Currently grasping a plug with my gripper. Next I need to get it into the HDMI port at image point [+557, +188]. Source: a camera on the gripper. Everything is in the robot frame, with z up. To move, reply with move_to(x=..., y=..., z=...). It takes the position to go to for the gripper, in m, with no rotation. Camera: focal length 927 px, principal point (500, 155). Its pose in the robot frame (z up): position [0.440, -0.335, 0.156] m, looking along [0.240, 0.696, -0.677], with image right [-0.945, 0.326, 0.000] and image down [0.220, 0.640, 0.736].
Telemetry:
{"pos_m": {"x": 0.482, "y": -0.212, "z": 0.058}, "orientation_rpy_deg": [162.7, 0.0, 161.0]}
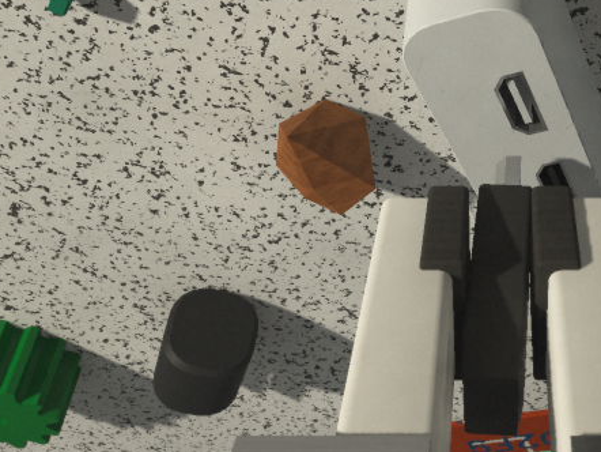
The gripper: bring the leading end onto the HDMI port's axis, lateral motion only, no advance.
move_to(x=0.476, y=-0.200, z=0.058)
